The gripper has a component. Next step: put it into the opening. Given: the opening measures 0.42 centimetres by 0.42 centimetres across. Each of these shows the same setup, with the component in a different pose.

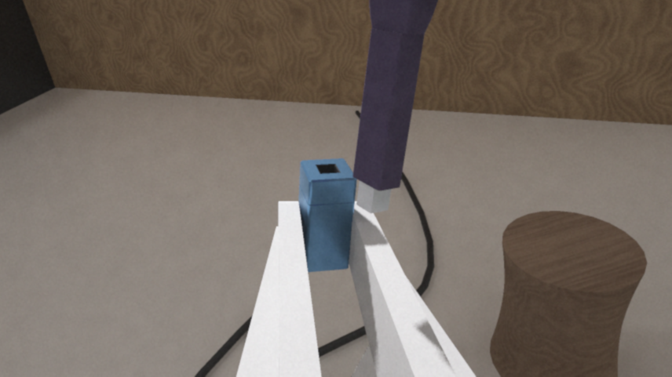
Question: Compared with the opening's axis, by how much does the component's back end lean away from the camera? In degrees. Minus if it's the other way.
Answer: 7

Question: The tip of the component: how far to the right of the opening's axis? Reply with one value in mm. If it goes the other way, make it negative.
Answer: 9.0

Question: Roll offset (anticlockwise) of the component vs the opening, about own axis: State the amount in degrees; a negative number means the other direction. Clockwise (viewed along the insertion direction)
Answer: 21

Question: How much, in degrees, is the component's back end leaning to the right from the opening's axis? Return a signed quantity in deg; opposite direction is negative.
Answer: 2
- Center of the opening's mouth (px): [327, 168]

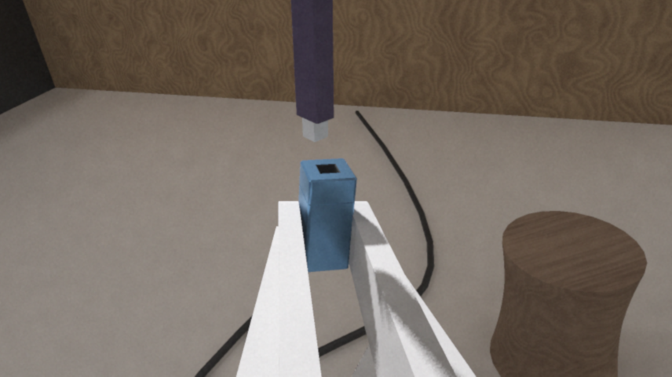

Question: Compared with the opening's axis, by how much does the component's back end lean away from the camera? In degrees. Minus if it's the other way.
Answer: -3

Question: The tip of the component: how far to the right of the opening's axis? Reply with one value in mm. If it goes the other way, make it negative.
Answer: -3.1

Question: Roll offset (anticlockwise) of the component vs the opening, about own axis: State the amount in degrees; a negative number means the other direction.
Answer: 27

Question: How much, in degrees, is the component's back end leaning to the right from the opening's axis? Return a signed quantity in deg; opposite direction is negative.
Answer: -4
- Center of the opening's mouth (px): [327, 168]

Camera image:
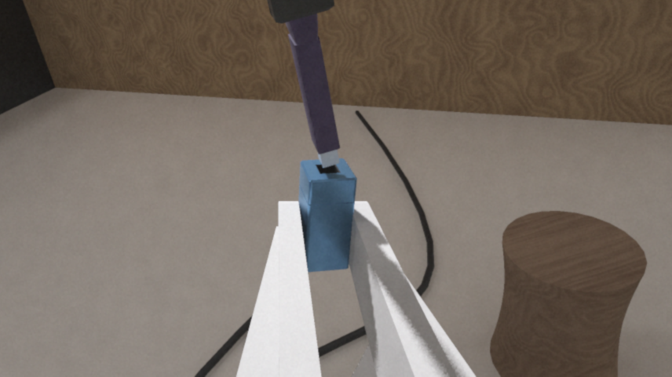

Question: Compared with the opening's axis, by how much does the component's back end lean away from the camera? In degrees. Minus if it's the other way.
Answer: -11

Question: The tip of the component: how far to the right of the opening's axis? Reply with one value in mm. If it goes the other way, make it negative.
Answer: 0.2

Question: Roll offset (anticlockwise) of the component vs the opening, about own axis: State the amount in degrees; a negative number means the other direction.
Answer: 0

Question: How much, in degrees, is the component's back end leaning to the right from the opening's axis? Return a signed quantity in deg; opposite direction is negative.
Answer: -13
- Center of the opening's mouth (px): [327, 168]

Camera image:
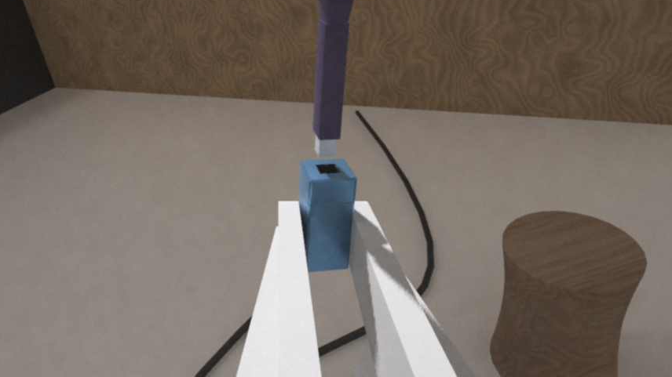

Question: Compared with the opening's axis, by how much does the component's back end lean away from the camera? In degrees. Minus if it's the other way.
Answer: 0

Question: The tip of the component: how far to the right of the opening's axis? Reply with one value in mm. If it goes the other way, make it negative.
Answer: -0.9

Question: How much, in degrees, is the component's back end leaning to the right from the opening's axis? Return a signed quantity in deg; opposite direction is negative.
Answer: 0
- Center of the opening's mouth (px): [327, 168]

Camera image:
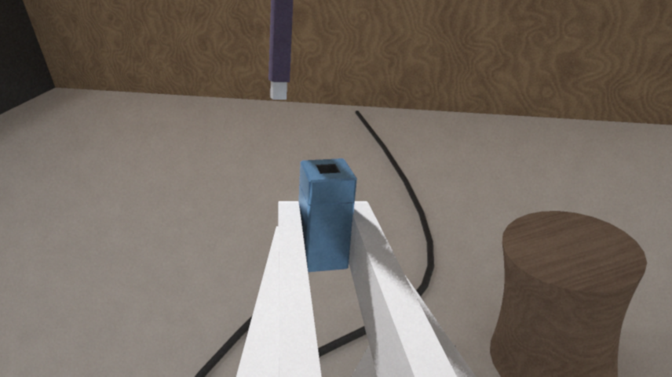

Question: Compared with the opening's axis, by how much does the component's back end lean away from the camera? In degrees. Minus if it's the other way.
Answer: 11

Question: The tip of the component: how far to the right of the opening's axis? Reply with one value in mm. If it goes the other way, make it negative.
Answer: -12.8

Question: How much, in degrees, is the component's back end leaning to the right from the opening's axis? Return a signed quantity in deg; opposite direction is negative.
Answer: 0
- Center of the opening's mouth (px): [327, 168]

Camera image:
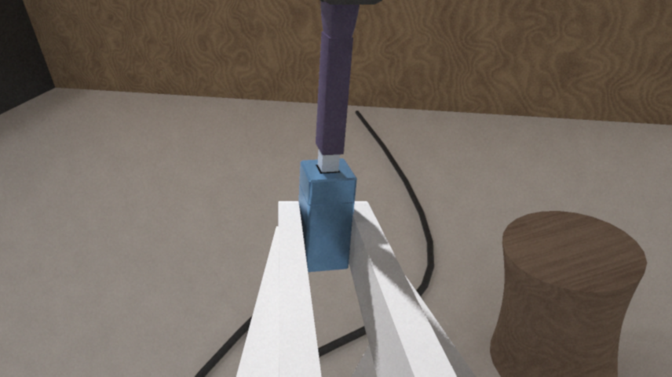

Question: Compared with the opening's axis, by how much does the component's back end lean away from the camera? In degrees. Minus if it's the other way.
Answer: 0

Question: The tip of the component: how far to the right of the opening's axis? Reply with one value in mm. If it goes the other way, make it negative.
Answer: 0.0

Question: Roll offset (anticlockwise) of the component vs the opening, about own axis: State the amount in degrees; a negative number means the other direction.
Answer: 0

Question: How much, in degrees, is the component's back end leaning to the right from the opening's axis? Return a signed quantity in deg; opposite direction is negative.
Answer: 0
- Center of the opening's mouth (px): [327, 168]

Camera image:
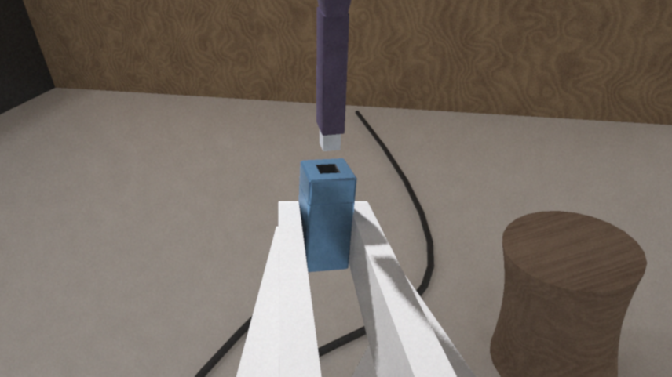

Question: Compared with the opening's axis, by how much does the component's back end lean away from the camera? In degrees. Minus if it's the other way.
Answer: -7

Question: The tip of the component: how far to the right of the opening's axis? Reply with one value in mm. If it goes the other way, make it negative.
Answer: 0.1

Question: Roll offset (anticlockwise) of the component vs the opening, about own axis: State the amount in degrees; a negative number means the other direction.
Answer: -2

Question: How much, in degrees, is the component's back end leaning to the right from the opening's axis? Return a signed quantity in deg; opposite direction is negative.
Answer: -2
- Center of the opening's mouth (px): [327, 168]

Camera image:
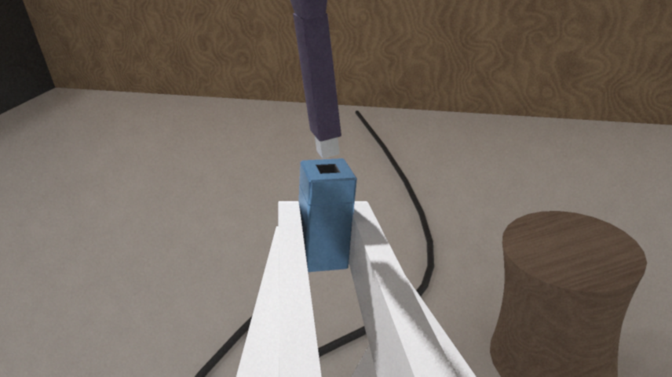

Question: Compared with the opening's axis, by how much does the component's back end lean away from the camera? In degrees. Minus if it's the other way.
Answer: -4

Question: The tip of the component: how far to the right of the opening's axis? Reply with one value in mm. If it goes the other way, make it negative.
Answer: -0.2

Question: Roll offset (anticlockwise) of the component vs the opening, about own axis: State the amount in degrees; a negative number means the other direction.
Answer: 5

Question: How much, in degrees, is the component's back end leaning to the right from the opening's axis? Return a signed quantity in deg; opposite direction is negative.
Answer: -10
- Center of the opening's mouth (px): [327, 168]
